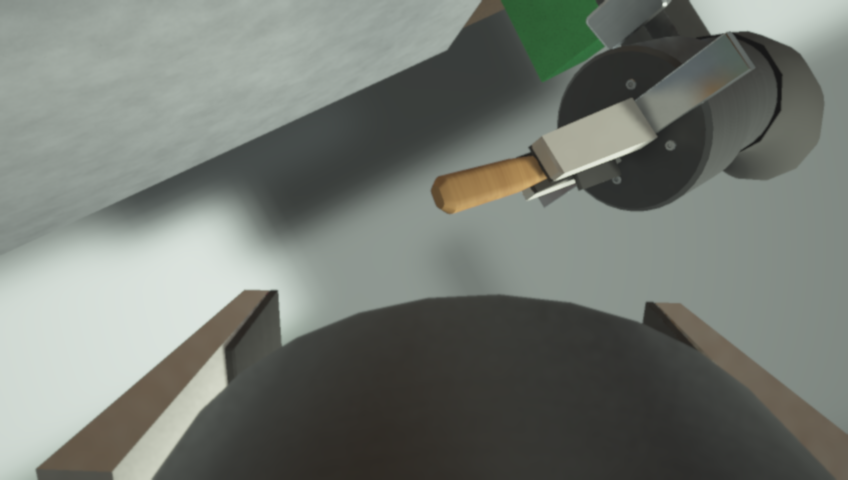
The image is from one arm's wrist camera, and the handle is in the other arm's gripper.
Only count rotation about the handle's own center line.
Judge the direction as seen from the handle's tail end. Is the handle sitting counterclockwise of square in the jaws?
yes
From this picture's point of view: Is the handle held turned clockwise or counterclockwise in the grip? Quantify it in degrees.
clockwise, 11°
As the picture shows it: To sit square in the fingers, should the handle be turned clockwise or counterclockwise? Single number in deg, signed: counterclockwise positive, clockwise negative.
11
